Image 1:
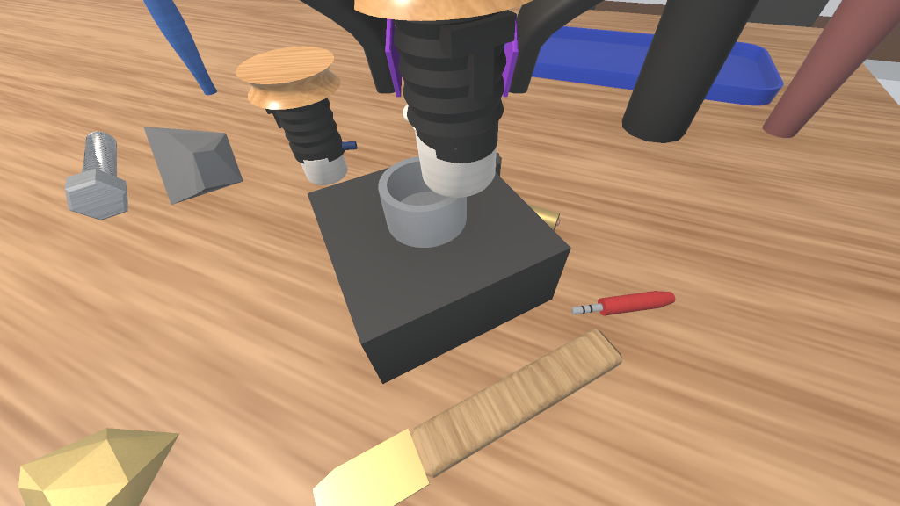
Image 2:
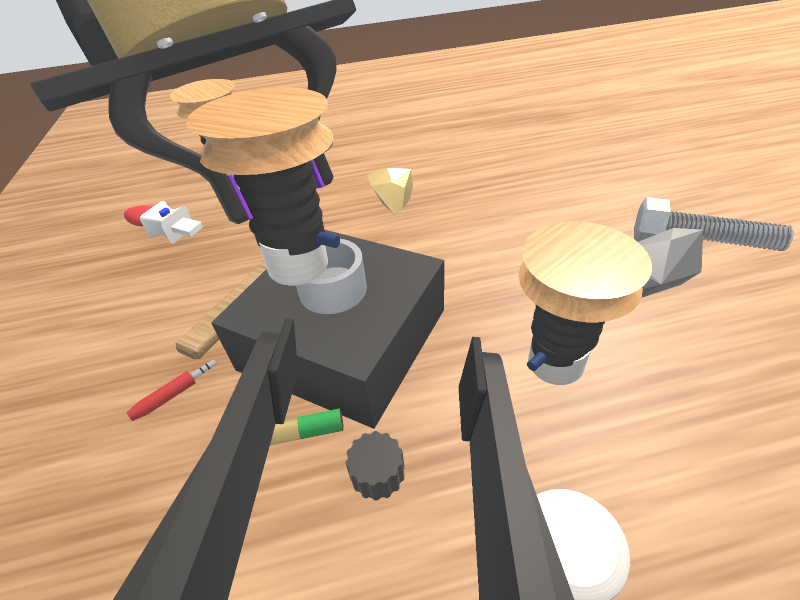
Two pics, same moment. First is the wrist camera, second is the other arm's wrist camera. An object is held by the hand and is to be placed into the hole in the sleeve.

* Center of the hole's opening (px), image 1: (422, 181)
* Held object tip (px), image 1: (458, 174)
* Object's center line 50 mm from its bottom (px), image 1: (449, 24)
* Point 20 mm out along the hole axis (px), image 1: (416, 135)
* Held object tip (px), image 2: (298, 267)
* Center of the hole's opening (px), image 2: (326, 259)
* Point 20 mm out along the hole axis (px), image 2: (318, 225)
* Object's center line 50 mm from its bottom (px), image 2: (272, 165)
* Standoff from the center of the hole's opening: 3.1 mm
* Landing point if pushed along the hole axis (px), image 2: (300, 272)
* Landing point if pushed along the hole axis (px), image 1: (458, 180)
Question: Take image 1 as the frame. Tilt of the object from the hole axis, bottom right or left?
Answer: Right
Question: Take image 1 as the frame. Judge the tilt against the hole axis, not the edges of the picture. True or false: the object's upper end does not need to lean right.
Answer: false
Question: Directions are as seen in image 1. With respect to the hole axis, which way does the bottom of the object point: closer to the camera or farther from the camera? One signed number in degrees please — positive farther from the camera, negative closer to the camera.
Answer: 2
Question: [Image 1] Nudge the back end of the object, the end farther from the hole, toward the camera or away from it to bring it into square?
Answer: Away from it
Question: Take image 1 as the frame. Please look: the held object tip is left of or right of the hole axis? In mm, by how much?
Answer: Right, 14.2 mm
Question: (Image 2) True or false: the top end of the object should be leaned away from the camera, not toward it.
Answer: False
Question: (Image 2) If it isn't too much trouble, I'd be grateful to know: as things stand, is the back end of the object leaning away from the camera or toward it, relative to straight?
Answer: Away
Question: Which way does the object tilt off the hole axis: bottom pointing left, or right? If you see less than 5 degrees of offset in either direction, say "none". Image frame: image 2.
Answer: none
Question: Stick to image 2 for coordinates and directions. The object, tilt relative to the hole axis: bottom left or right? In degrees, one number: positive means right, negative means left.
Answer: -1
